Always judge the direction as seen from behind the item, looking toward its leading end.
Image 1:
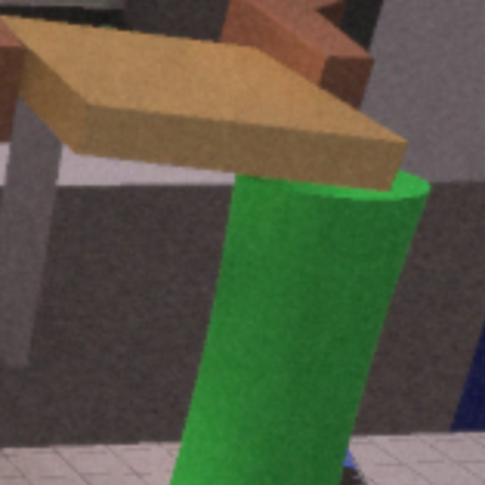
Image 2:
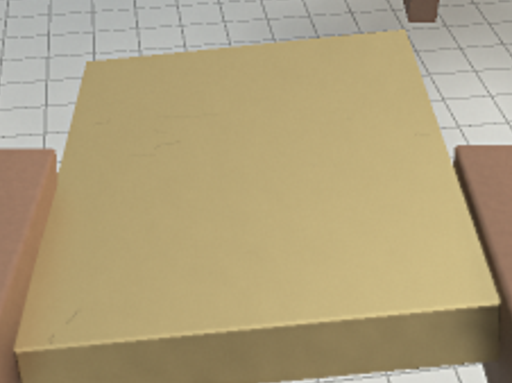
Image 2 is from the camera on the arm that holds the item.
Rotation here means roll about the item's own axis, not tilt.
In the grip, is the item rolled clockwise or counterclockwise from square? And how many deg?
5° counterclockwise
